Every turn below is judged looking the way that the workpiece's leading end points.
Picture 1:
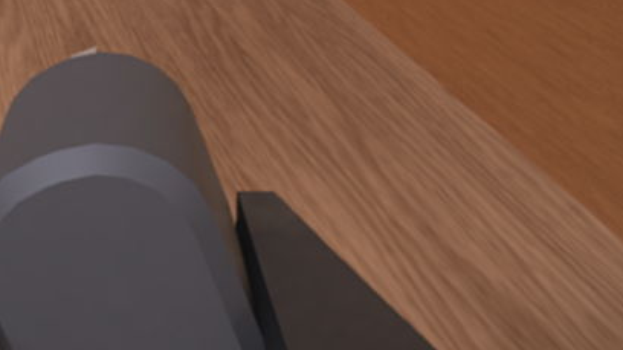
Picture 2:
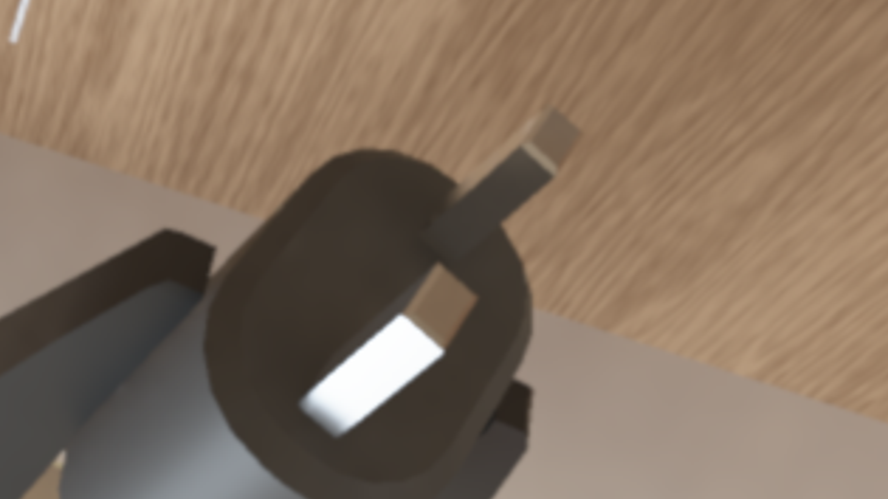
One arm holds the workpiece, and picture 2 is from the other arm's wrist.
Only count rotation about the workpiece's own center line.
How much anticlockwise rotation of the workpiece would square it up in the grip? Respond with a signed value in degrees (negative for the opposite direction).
-21
